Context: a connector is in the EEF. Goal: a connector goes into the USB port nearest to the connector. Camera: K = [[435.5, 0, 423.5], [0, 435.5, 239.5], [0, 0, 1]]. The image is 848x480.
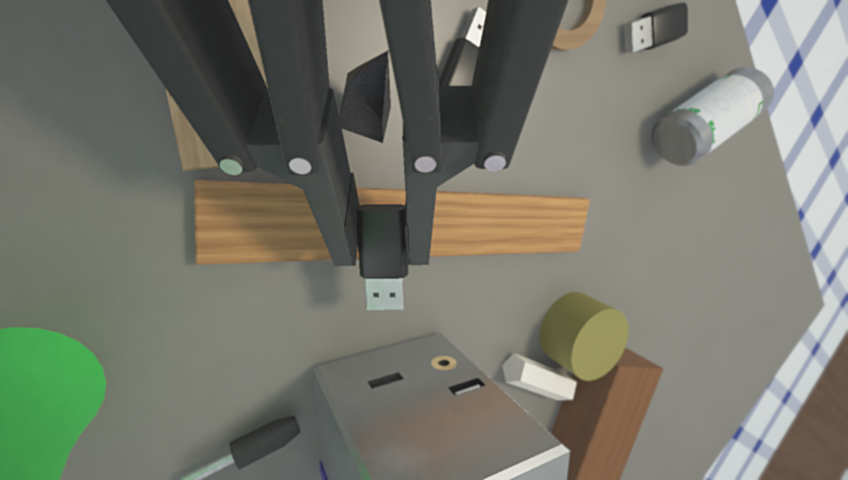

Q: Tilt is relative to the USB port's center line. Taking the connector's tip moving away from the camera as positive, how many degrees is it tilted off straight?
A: 3°
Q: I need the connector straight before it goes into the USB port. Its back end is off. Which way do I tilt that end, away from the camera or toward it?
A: Away from the camera.
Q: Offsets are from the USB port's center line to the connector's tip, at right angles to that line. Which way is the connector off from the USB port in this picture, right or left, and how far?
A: Right, 1 mm
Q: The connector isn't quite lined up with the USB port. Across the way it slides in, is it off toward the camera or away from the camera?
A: toward
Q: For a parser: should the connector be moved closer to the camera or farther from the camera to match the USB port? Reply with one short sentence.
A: It should be moved farther from the camera.
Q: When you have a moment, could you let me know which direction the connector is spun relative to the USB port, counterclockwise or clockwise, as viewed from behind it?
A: Clockwise
